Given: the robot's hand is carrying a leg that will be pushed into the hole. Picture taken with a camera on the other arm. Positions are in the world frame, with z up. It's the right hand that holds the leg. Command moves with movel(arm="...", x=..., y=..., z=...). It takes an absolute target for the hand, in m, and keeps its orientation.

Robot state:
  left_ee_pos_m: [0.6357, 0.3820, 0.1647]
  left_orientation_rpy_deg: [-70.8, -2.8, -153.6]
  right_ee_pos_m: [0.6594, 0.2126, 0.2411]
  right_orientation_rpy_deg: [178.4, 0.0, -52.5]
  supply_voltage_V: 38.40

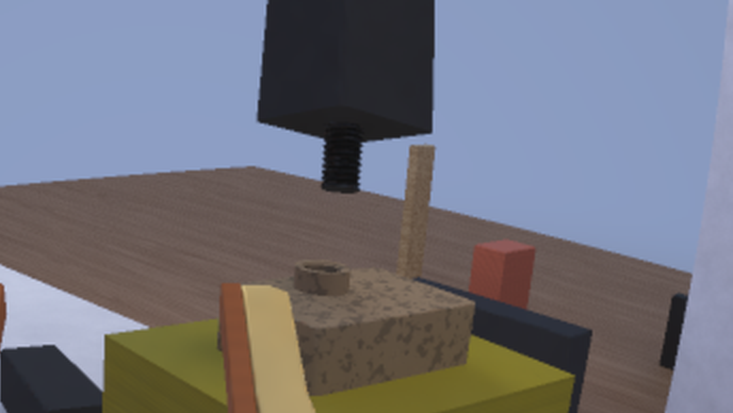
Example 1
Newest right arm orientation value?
[178.4, 0.0, -52.5]
